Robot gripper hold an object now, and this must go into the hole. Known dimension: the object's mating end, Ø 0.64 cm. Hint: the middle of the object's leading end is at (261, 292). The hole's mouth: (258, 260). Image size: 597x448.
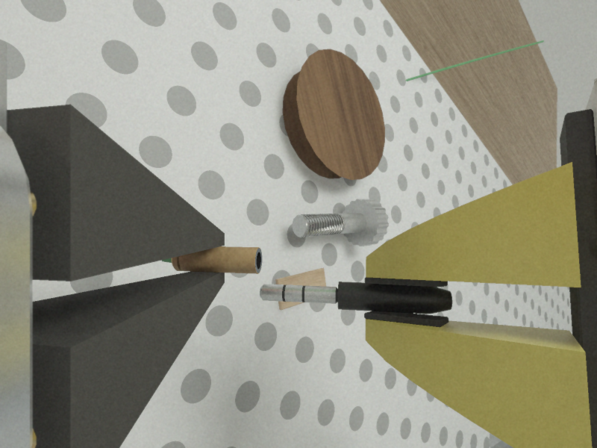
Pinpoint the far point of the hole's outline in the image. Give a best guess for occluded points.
(261, 261)
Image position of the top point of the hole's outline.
(259, 251)
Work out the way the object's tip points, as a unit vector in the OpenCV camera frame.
[-0.99, -0.01, 0.17]
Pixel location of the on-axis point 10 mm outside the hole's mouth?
(283, 261)
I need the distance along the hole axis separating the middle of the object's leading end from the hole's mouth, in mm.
1.5 mm
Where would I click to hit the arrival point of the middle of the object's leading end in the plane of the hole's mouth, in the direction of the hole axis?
(257, 291)
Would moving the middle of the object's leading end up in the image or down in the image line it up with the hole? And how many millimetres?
up, 12.2 mm
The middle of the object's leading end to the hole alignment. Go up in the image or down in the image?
up
